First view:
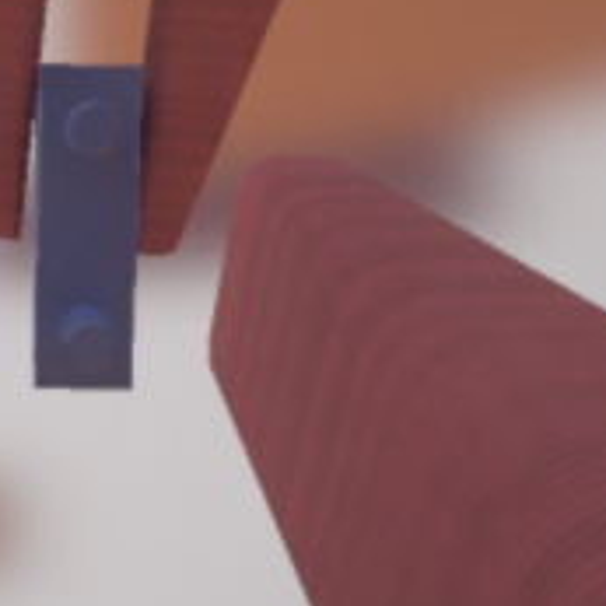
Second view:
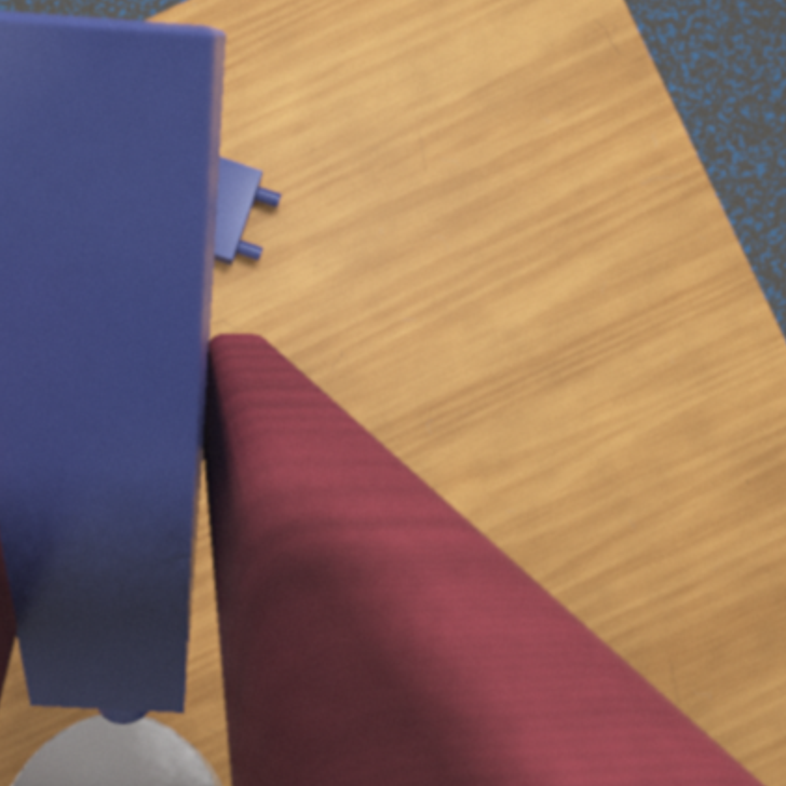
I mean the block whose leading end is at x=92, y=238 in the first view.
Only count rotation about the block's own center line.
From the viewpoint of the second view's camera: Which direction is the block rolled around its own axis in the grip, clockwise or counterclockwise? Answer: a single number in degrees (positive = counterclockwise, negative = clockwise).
-6
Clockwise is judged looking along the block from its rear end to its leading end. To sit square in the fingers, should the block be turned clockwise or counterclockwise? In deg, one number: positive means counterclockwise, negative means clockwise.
6
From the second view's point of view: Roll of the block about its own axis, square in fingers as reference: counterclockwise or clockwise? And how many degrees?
6 degrees clockwise
